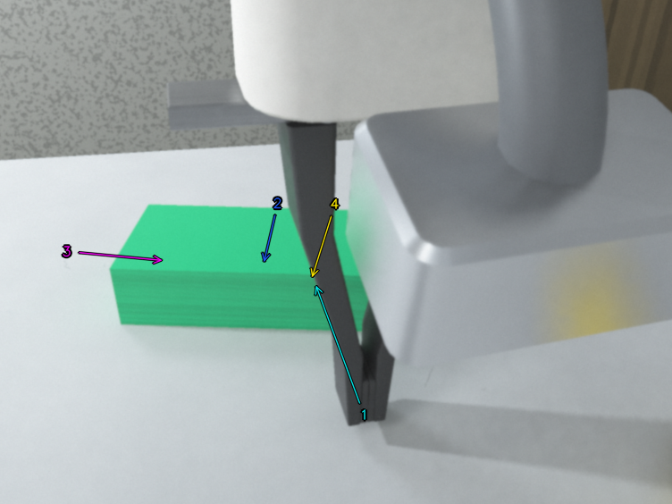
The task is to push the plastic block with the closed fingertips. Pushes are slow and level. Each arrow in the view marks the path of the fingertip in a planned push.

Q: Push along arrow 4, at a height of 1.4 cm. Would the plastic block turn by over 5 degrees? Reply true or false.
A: true
